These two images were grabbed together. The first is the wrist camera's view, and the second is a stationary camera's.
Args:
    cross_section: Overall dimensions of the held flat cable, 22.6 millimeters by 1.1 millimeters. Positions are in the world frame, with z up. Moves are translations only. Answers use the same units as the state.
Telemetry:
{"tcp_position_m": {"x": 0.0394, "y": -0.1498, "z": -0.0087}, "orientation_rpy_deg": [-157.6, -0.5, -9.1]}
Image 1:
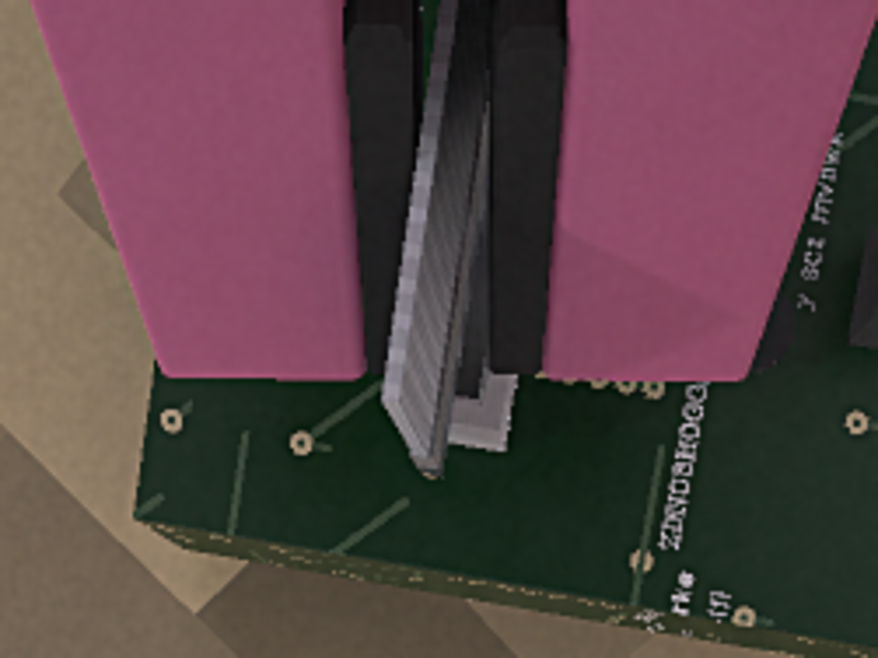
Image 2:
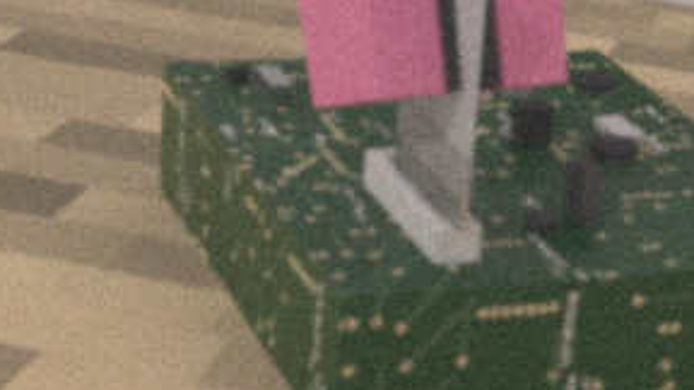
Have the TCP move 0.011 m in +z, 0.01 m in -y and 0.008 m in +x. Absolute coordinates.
{"x": 0.0474, "y": -0.1598, "z": 0.0023}

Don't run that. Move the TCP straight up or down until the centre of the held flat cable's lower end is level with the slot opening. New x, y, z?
{"x": 0.0394, "y": -0.1498, "z": -0.0092}

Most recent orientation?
[-157.6, -0.5, -9.1]
